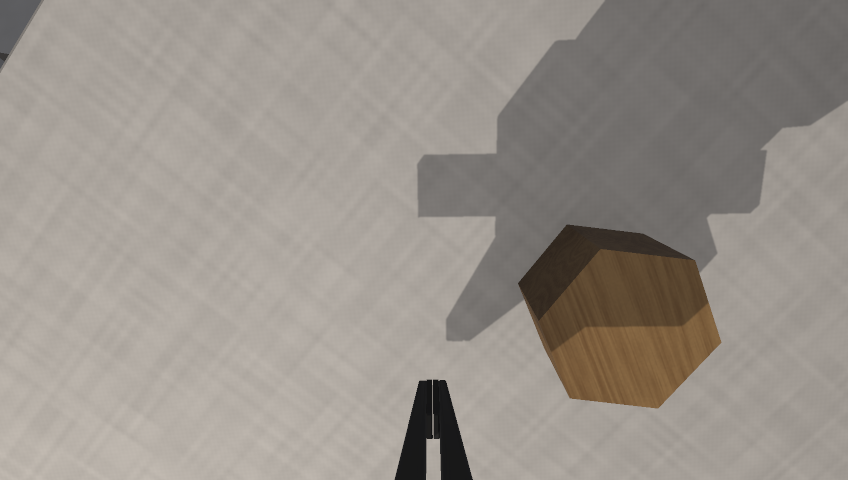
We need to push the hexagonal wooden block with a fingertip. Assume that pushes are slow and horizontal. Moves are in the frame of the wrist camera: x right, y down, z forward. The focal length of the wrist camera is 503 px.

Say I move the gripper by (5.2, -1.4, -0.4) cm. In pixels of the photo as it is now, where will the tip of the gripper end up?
(614, 345)

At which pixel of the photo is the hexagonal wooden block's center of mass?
(609, 309)

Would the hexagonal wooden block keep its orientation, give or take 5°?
No.
